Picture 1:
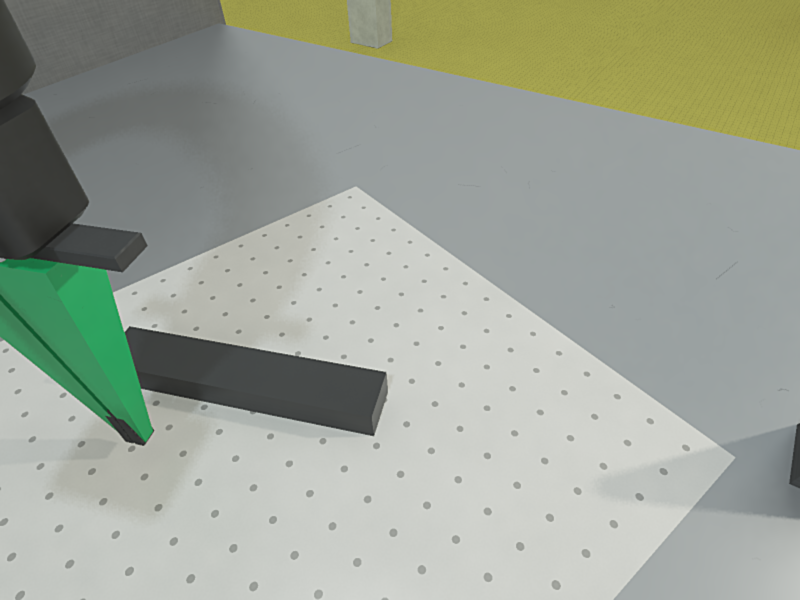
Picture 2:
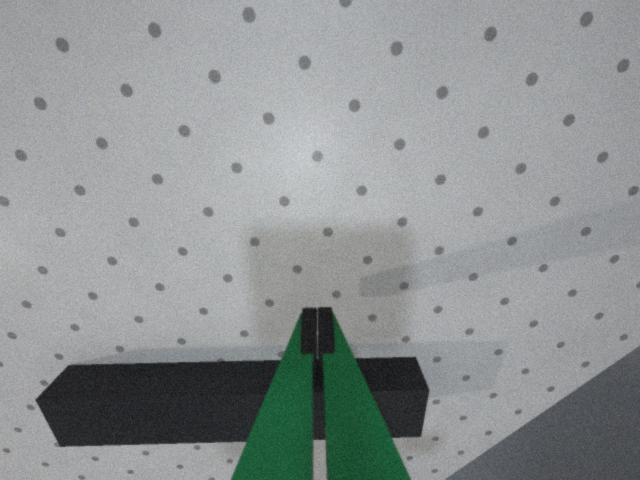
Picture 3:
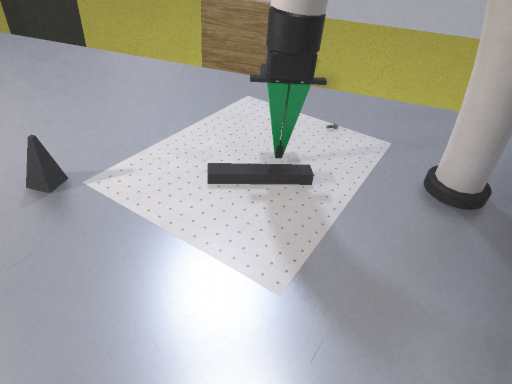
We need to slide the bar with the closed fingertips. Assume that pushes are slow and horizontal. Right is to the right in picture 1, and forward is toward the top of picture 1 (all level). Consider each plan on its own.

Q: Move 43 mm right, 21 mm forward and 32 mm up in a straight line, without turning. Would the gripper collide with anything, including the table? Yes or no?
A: No

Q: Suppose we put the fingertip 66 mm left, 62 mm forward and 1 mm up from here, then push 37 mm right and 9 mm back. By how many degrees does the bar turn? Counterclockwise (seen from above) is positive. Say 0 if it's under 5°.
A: 0

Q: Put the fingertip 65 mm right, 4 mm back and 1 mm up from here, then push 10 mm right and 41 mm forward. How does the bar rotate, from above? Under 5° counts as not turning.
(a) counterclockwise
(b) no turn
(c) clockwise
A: a
